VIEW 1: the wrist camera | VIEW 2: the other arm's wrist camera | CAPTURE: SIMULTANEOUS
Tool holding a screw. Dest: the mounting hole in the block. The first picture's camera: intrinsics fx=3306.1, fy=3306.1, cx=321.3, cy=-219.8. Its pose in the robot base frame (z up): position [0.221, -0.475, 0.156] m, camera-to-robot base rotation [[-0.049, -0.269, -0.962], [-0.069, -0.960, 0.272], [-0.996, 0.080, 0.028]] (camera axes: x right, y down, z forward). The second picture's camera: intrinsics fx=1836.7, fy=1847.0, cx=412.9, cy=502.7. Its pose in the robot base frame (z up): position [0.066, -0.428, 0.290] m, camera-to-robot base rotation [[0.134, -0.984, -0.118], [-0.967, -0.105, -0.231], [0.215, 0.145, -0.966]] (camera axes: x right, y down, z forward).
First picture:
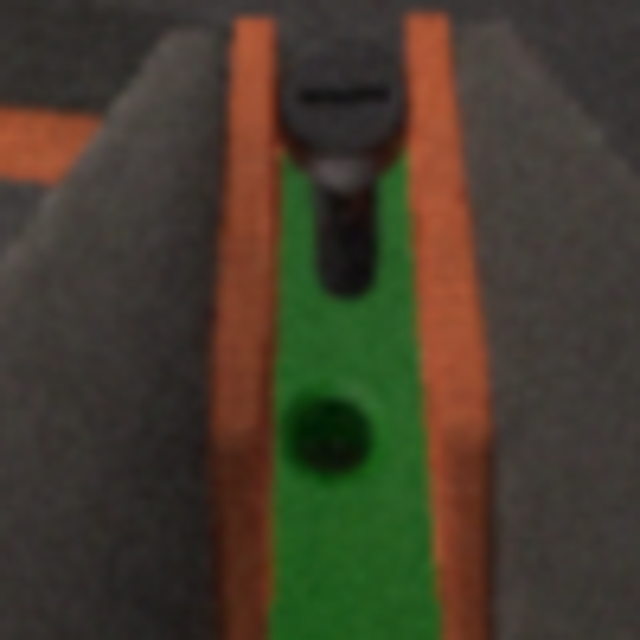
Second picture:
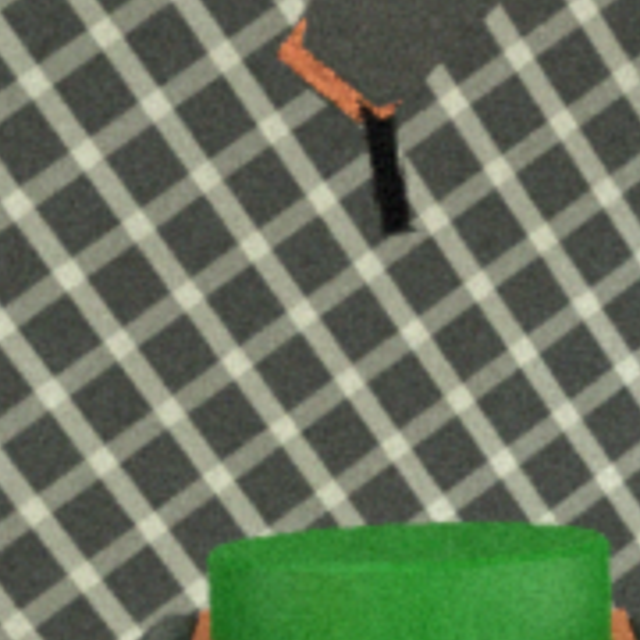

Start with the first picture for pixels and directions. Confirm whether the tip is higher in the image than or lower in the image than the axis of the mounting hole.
higher
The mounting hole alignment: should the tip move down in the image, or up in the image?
down
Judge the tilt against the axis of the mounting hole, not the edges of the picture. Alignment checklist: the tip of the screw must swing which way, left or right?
left
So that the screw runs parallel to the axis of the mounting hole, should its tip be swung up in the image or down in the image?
up
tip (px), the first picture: (347, 274)
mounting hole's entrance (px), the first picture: (334, 433)
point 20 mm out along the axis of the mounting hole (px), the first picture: (343, 326)
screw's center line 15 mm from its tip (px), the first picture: (343, 125)
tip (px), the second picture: (397, 235)
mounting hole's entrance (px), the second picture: (435, 543)
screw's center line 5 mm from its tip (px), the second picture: (385, 164)
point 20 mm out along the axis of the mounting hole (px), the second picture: (425, 263)
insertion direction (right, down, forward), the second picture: [0.04, 1.00, 0.08]
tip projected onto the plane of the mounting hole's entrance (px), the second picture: (409, 544)
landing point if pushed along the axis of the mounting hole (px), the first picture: (336, 397)
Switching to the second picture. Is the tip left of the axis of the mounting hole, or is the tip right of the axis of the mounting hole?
left
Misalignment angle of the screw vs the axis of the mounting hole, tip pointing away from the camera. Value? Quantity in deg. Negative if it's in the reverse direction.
3
